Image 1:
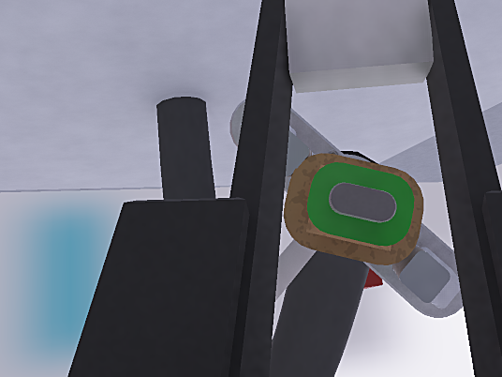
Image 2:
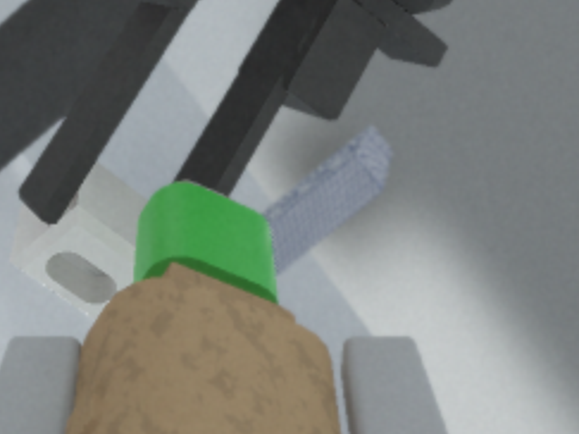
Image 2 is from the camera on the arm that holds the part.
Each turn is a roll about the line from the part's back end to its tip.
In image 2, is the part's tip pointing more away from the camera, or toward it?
Away
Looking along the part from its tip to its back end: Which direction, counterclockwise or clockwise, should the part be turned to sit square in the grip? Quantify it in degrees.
Clockwise, 28.7°
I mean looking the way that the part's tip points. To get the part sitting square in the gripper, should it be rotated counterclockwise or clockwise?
Counterclockwise
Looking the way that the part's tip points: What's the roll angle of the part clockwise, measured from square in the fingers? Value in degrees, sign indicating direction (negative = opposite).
28.7
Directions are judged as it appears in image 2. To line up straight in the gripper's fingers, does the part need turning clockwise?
No
